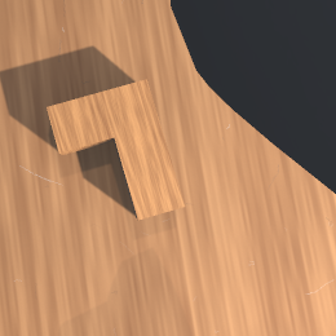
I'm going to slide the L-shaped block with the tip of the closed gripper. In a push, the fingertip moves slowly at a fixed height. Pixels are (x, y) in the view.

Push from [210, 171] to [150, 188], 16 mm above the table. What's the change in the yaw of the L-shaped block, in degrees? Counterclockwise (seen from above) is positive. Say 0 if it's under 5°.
-27
